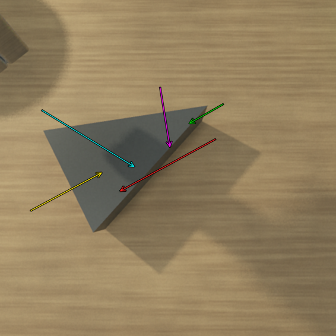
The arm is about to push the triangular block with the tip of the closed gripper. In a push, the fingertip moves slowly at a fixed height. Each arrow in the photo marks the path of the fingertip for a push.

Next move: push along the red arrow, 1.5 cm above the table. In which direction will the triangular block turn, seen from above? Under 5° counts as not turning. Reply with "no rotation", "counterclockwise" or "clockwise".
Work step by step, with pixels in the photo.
The push goes from (215, 139) to (120, 190).
In the photo, it goes mostly left.
The center of mass is at (119, 159).
The push's line passes below the center of mass.
Pushing left, below the center of mass, turns it clockwise.
Answer: clockwise
